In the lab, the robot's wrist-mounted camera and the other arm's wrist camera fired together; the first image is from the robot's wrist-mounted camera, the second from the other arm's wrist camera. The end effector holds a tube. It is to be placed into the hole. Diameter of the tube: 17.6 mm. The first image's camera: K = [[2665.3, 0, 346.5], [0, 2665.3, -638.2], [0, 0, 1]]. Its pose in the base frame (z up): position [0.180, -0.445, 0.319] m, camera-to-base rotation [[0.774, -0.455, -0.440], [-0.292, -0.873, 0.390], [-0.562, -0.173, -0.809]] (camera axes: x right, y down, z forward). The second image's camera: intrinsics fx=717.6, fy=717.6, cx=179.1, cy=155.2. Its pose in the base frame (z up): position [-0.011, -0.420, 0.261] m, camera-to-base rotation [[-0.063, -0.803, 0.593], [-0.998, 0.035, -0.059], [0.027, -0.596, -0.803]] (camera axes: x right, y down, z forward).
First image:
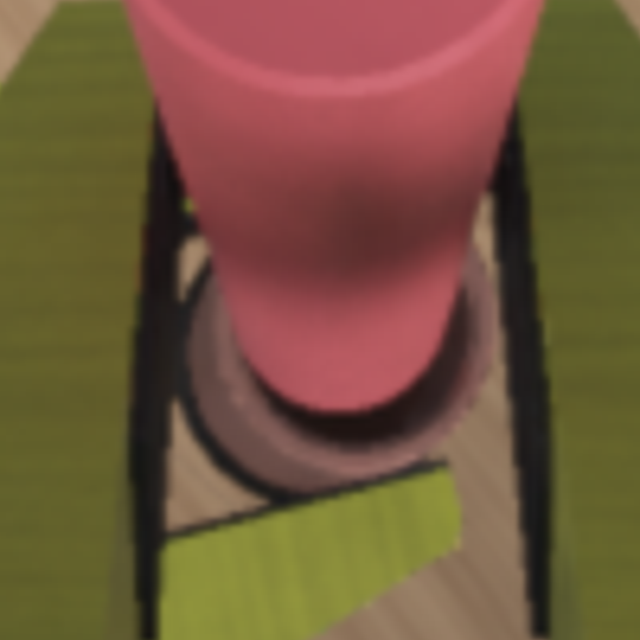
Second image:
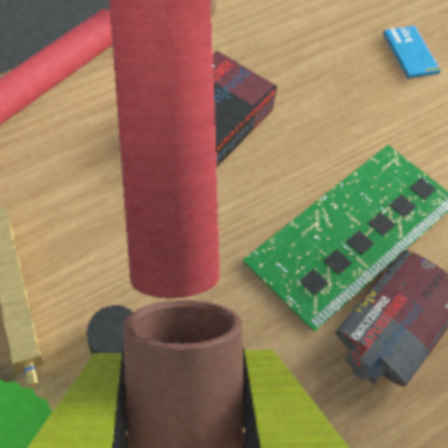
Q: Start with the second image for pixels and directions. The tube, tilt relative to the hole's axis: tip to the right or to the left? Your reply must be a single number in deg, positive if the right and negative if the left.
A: 1.4
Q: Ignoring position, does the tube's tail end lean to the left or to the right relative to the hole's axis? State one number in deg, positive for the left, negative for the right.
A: 1.4
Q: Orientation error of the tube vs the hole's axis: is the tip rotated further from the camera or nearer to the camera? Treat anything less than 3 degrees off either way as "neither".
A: further
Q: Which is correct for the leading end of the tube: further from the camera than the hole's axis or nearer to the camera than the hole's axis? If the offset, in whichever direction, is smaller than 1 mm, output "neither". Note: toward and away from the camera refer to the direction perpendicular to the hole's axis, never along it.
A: nearer
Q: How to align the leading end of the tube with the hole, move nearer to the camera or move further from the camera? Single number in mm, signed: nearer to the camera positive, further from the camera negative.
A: -2.4
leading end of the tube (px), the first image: [338, 291]
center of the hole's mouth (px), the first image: [355, 317]
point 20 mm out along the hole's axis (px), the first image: [389, 285]
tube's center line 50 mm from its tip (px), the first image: [337, 193]
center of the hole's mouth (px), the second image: [182, 321]
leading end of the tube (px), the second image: [174, 276]
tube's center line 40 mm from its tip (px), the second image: [163, 73]
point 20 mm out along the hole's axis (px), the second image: [180, 224]
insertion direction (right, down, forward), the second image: [0.02, 0.98, 0.17]
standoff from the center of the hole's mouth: 10.3 mm
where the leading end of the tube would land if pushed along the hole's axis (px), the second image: [176, 326]
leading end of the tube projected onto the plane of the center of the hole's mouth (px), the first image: [323, 307]
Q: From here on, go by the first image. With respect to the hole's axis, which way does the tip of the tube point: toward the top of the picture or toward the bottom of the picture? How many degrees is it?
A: up, 0.3 degrees
